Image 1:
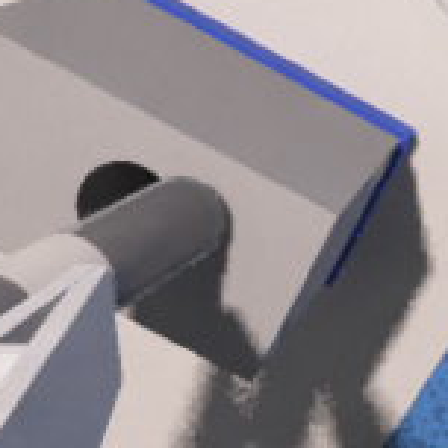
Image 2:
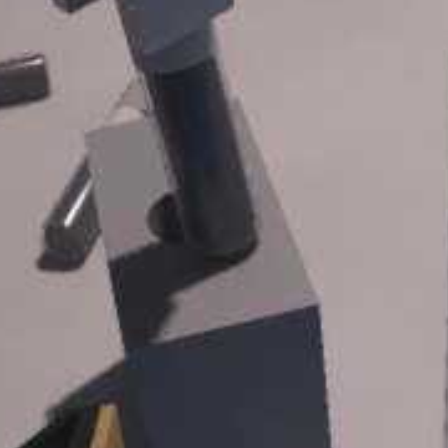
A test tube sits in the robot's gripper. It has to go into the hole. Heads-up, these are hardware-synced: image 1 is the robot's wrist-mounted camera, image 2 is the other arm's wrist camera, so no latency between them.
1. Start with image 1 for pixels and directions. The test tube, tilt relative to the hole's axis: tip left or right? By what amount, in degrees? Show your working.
Tip at (188, 215)
20 mm back along its center line: (102, 264)
If it were straight, that would be at (130, 264)
The difference has a component of 28.4 px left
At about 9.41 px/mm, that's 28.4 / 9.41 = 3.0 mm
Its tail end leans asin(3.0 / 20) = 9° that way, so its tip points right
=> Right, 9°
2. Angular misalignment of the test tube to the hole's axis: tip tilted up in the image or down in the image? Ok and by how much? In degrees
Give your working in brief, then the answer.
Tip at (188, 215)
20 mm back along its center line: (102, 264)
If it were straight, that would be at (130, 264)
The difference has a component of 0.6 px down in the image
At about 9.18 px/mm, that's 0.6 / 9.18 = 0.1 mm
Its tail end leans asin(0.1 / 20) = 0° that way
=> 0°
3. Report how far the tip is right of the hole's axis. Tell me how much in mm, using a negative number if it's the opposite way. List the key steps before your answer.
Tip at (188, 215), hole at (126, 211)
Gap along the axis ≈ 0.8 mm
Pushed straight in, it lands at (190, 213)
Its miss has a component of 64.0 px right
Scale that way ≈ 8.37 px/mm
Offset = 64.0 / 8.37 = 7.6 mm
=> 7.6
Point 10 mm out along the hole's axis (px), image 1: (95, 233)
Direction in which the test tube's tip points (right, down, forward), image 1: [0.21, -0.31, 0.93]
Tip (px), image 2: (225, 235)
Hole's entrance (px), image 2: (190, 214)
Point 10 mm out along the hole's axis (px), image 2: (180, 155)
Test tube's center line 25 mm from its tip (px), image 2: (179, 65)
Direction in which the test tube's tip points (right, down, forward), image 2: [0.16, 0.71, 0.69]
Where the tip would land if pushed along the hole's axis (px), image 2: (226, 239)
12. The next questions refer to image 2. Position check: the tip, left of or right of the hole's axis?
Right
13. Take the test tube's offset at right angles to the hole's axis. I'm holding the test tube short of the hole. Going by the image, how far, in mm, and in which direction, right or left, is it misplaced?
4.0 mm, right
